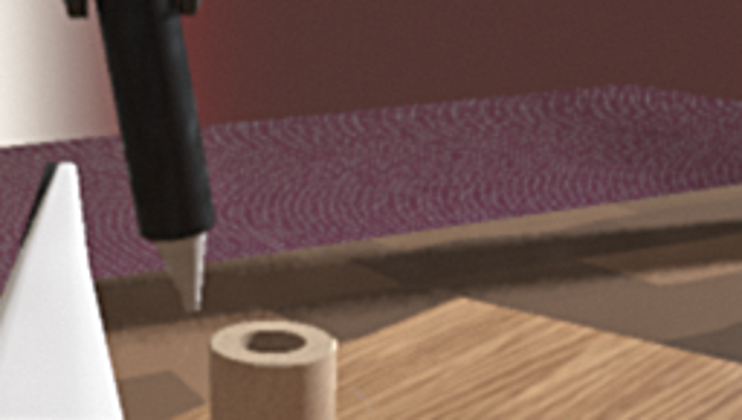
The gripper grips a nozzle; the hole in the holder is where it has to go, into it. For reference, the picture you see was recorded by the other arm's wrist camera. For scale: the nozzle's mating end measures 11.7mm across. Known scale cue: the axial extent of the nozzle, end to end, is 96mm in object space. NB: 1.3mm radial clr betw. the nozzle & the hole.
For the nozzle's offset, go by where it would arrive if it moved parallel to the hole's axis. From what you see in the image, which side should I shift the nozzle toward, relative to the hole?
The right
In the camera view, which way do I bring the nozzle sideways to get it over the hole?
To the right
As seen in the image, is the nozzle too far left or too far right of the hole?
Too far left
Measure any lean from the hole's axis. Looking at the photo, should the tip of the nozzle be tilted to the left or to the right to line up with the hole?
To the left.
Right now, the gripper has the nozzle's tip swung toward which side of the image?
Right
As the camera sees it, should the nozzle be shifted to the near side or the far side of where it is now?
the near side
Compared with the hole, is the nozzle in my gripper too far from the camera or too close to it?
It's too far from the camera.
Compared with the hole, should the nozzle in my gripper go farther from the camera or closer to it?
It should go closer to the camera.
